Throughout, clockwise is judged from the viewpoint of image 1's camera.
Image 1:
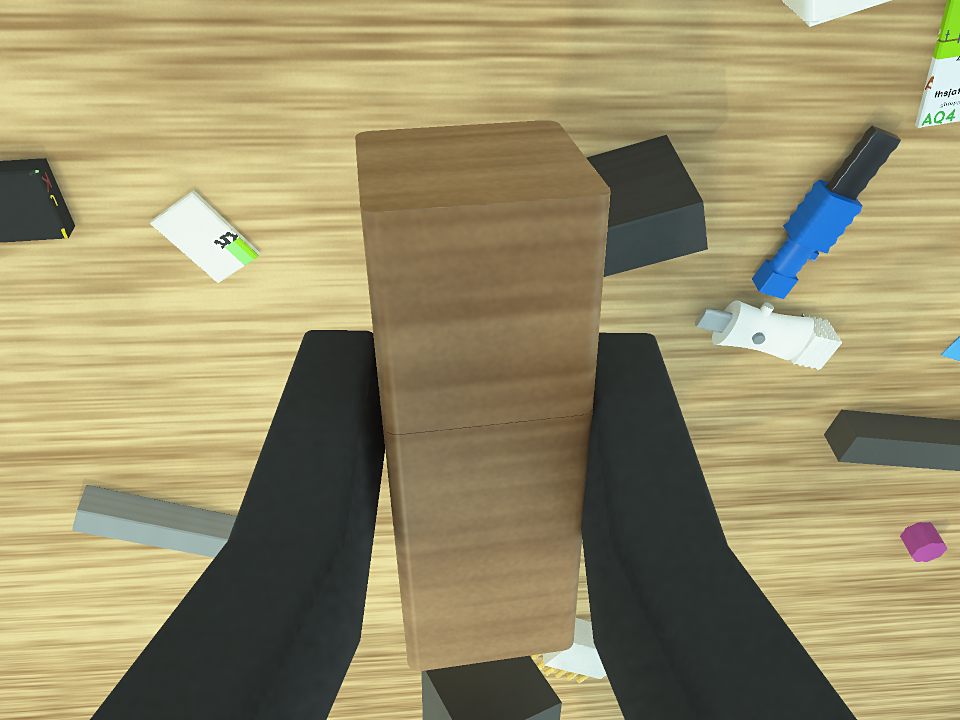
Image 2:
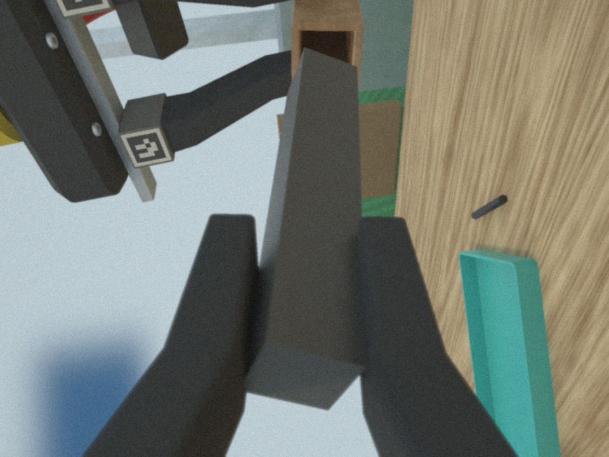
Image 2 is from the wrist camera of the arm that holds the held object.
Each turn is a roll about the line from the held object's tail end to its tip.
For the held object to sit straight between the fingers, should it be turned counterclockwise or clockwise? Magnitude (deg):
clockwise, 19°
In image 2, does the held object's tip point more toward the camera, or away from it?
away
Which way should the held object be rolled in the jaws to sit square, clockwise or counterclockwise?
clockwise
